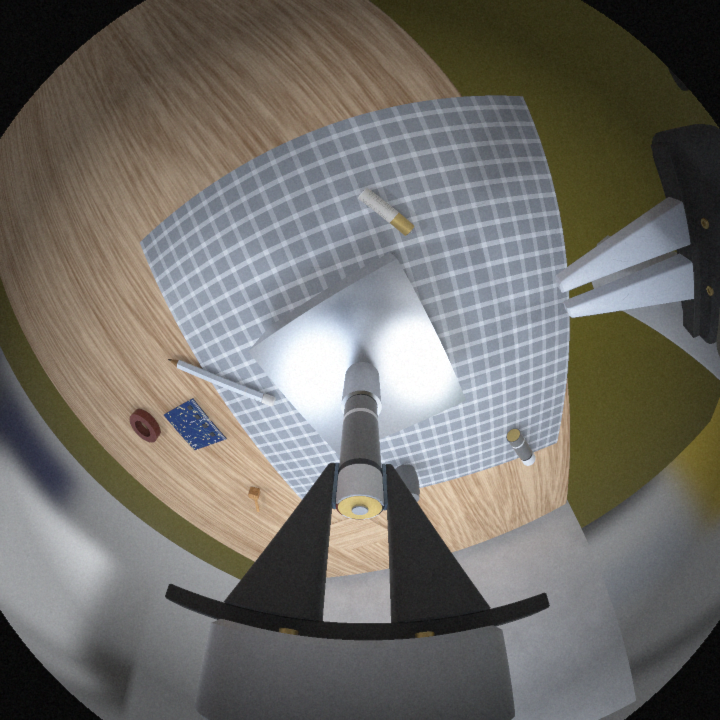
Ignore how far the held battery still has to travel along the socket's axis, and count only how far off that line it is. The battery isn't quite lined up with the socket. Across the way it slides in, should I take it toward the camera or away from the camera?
away
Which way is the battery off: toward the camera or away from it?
Toward the camera, 2.1 mm.
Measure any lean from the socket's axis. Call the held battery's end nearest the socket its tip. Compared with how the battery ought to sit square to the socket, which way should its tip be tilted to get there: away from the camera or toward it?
Toward it
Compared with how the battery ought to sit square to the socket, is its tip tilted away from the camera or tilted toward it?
Away from the camera
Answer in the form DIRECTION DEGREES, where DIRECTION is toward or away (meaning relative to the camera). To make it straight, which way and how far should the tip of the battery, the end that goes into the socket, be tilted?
toward 2
